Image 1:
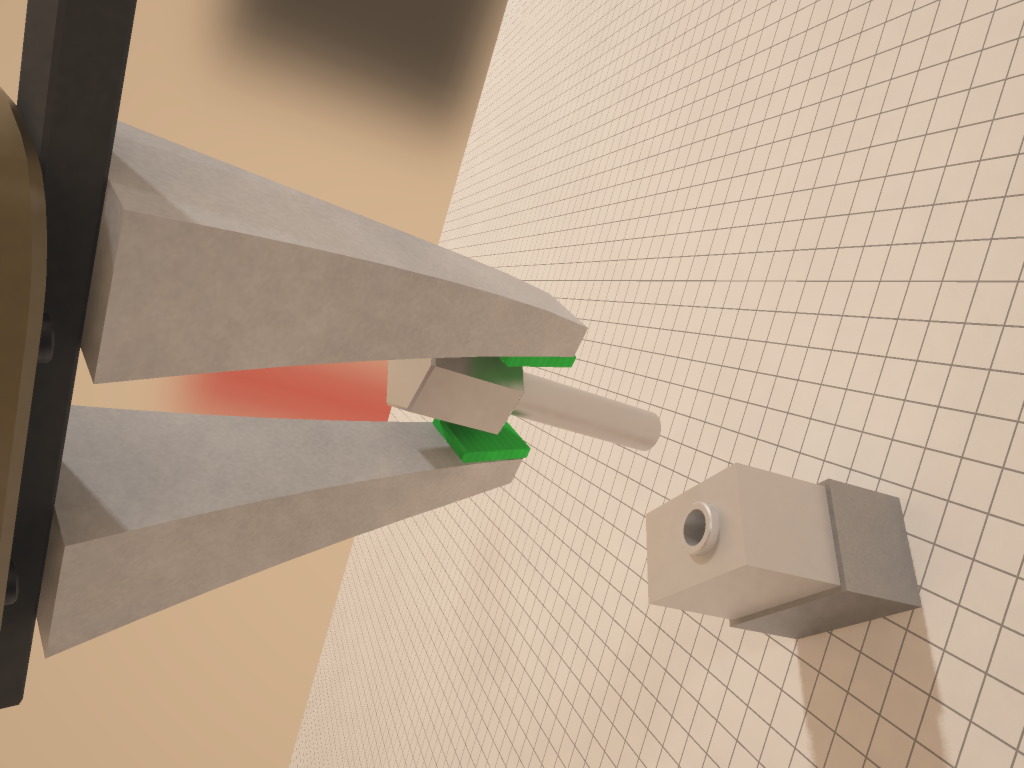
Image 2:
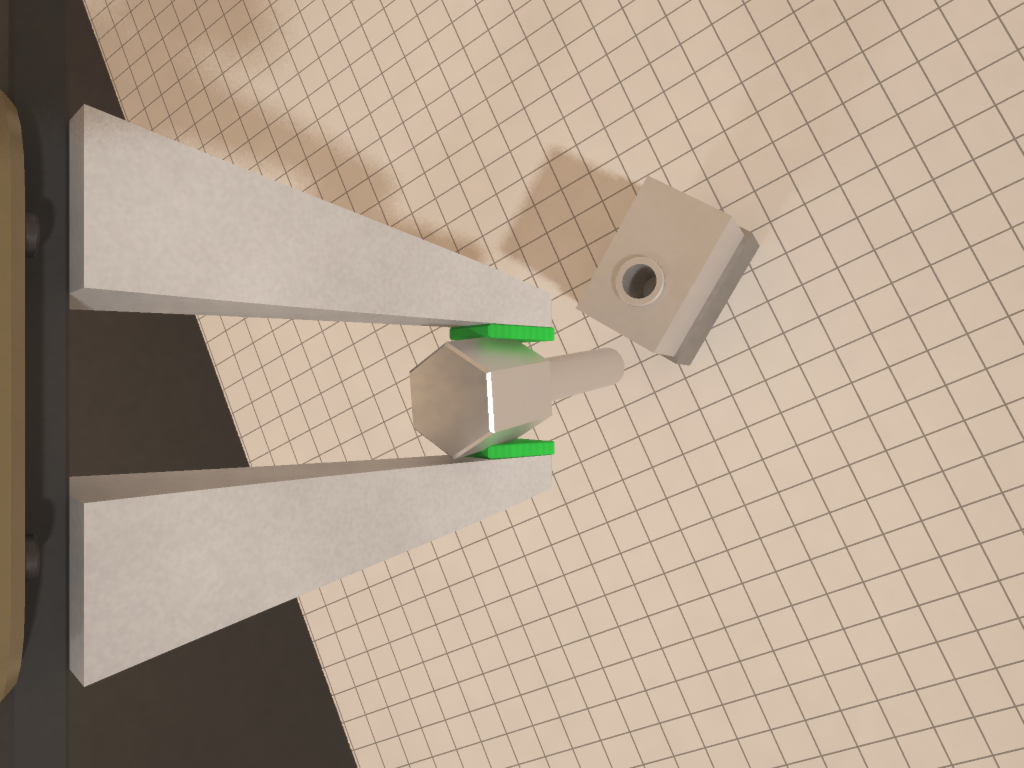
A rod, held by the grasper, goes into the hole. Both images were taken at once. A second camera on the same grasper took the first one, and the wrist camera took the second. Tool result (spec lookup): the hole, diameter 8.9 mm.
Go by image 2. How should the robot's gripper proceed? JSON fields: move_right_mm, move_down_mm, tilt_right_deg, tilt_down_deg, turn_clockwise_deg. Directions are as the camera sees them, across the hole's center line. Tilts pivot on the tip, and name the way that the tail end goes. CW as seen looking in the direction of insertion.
{"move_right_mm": 1.0, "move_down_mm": -22.1, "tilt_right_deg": 11, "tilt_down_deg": -7, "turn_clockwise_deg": 0}
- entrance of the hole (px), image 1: (694, 527)
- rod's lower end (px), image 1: (649, 432)
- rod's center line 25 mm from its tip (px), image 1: (558, 405)
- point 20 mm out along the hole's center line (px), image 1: (621, 510)
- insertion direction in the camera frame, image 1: [0.91, 0.25, 0.32]
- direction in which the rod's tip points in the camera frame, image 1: [0.82, 0.25, 0.52]
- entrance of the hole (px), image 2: (639, 281)
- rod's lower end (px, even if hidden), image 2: (609, 366)
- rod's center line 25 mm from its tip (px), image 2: (552, 378)
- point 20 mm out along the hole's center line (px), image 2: (618, 270)
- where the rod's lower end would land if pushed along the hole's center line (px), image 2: (635, 368)
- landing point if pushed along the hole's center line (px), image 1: (743, 457)
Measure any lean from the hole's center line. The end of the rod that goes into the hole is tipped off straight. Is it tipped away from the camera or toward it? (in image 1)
away
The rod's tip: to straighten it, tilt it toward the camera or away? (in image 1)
Toward, by 13°.
